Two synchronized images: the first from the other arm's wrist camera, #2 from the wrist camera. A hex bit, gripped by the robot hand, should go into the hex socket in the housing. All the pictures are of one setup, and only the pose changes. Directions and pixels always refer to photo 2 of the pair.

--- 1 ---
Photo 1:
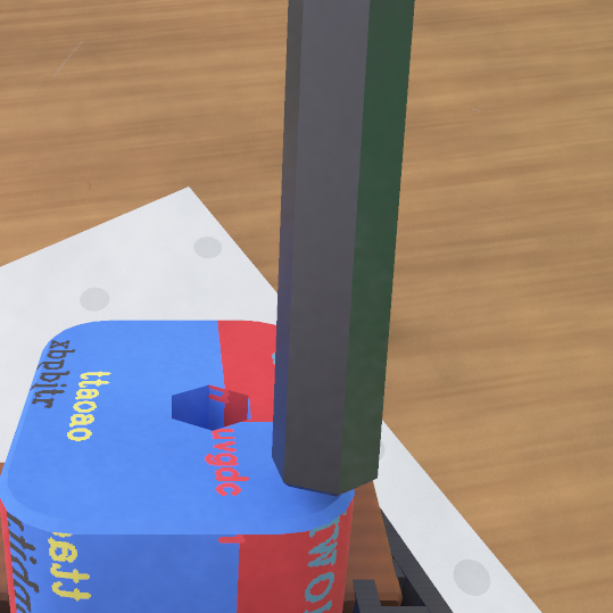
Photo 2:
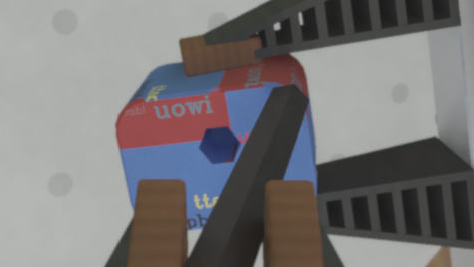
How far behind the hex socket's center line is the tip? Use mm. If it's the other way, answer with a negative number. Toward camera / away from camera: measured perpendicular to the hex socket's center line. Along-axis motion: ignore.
-13.0
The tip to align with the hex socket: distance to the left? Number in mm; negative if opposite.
11.6

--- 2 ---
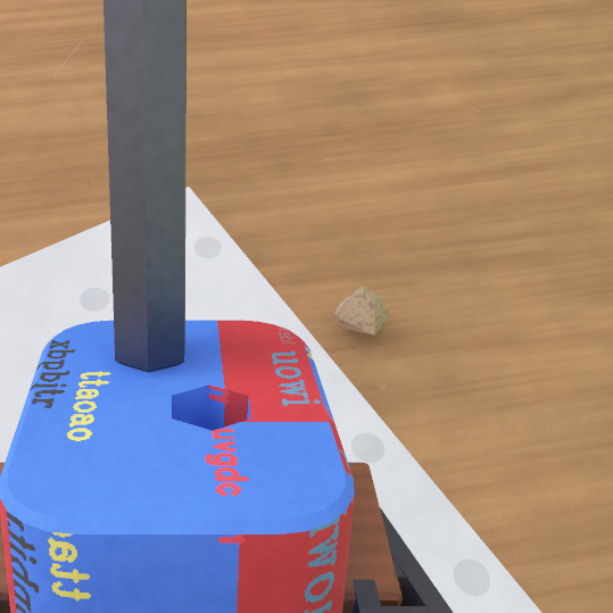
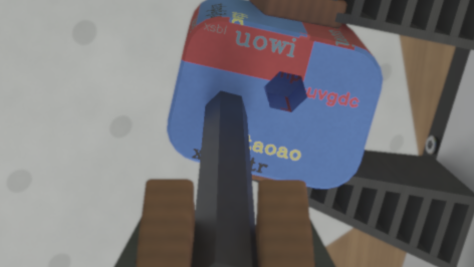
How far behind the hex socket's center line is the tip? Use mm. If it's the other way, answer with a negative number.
2.1
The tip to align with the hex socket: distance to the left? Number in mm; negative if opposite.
-11.9

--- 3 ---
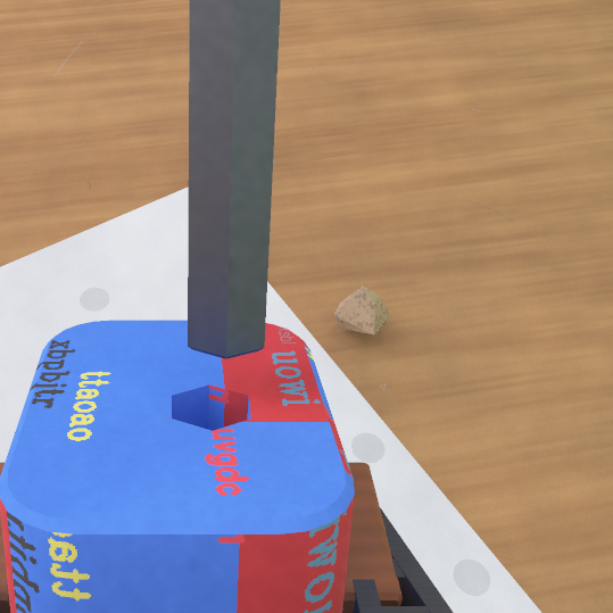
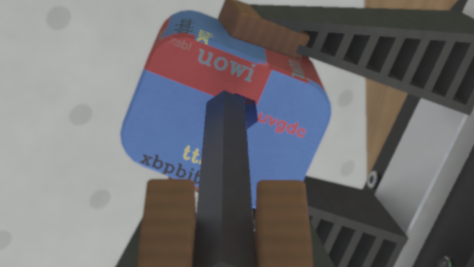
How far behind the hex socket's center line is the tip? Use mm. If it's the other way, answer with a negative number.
-2.6
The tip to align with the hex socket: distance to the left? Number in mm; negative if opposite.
-2.4
